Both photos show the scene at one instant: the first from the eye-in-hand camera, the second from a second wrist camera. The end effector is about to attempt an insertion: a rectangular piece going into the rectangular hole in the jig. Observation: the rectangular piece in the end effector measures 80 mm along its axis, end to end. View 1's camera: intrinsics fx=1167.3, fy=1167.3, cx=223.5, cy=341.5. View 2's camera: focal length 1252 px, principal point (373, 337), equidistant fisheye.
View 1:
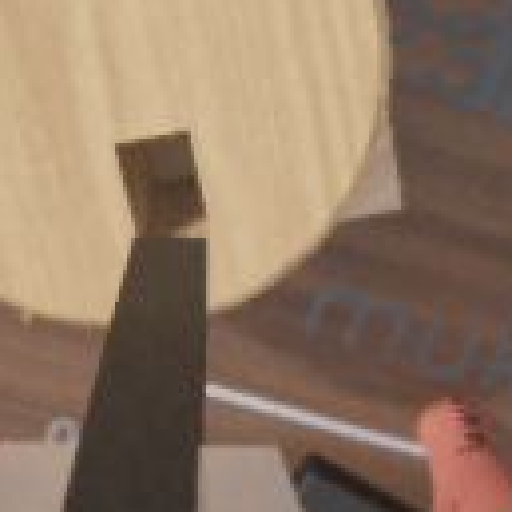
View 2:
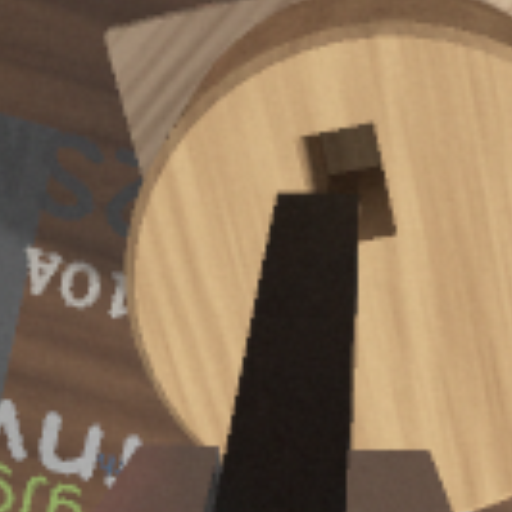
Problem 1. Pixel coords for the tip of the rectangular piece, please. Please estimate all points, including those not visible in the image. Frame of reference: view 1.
(171, 292)
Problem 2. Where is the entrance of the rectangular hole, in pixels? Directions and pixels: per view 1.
(163, 191)
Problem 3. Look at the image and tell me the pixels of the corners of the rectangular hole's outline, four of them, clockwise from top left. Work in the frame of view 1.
(113, 144), (188, 129), (212, 236), (140, 250)
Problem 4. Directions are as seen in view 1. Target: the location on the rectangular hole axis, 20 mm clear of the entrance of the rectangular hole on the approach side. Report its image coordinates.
(156, 232)
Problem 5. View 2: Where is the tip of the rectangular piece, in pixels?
(318, 250)
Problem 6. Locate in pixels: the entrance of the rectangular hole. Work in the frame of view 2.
(346, 187)
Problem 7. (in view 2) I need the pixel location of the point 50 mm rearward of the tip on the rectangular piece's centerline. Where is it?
(292, 488)
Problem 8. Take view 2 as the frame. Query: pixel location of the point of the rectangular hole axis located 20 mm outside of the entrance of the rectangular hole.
(342, 232)
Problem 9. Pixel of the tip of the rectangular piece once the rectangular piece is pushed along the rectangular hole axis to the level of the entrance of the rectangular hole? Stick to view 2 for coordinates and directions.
(328, 167)
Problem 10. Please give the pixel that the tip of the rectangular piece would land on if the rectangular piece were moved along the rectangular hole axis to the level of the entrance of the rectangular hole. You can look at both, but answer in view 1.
(180, 209)
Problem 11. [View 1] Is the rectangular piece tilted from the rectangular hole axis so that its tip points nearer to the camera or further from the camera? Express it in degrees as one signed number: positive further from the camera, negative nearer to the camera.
+3
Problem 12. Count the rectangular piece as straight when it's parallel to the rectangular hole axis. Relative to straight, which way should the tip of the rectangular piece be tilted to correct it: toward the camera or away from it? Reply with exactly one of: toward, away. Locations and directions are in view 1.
toward
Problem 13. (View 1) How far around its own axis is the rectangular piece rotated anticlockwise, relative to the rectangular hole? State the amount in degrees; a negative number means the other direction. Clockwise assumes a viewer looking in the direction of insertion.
-13
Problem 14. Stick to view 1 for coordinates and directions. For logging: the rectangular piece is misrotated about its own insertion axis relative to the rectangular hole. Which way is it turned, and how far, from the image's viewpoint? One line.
clockwise 13 degrees
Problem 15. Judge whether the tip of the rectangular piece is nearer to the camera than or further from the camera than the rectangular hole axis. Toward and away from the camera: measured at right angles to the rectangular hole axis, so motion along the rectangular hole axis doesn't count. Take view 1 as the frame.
Further
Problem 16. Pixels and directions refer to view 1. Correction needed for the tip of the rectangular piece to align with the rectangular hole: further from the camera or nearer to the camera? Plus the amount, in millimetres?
Nearer, 2.6 mm
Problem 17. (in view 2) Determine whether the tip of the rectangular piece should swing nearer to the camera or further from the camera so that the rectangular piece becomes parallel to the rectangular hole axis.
Further
